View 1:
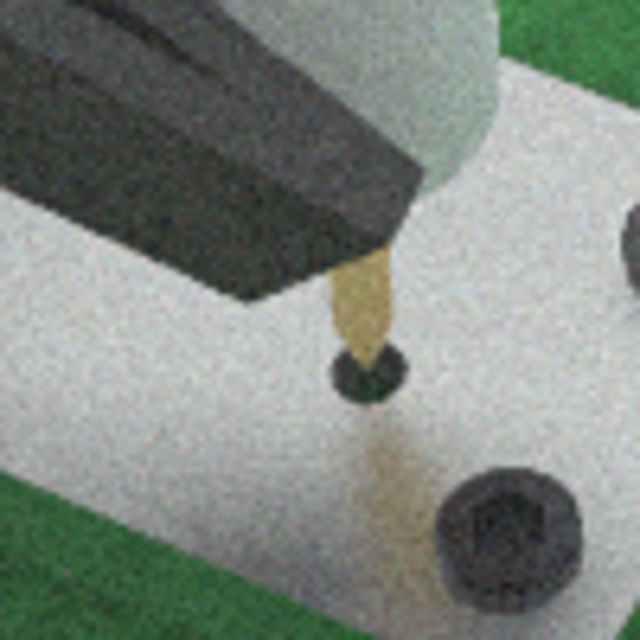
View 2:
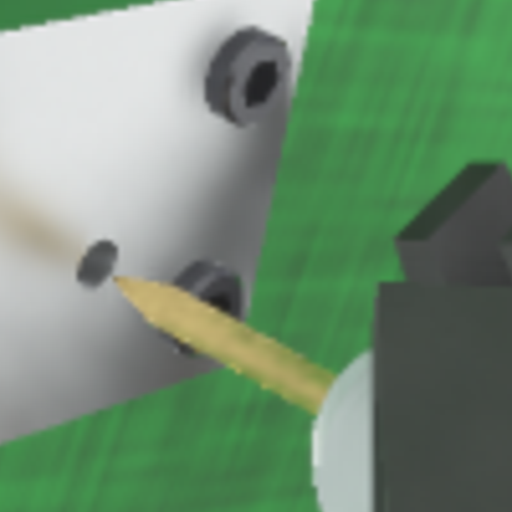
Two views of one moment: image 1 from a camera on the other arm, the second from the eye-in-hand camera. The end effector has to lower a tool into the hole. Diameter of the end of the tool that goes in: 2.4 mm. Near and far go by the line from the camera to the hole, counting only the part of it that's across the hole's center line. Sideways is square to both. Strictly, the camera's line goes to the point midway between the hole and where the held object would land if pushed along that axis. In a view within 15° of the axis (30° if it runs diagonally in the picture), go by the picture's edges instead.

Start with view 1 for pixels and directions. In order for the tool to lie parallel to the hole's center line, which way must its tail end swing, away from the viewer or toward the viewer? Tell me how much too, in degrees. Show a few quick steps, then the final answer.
If it were straight, the tool would be seen about 33° from end-on
It's seen about 31° from end-on
Its tail end leans 33 - 31 = 2° toward the viewer, so its tip points away from the viewer
Final answer: 2° away
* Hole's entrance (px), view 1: (368,371)
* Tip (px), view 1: (367,365)
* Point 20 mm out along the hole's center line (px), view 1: (312,70)
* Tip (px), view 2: (114,278)
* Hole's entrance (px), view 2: (97,264)
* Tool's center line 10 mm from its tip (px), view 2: (248,352)
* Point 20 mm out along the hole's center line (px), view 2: (358,420)
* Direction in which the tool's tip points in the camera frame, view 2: [-0.79, -0.35, 0.50]
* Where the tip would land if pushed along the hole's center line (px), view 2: (100,269)
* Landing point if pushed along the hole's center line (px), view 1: (370,381)

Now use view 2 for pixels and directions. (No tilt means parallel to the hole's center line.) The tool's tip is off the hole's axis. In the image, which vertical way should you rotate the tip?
Up

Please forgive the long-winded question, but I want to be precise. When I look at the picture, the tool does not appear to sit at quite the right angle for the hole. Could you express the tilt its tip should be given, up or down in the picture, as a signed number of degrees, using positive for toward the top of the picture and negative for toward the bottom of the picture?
+2°
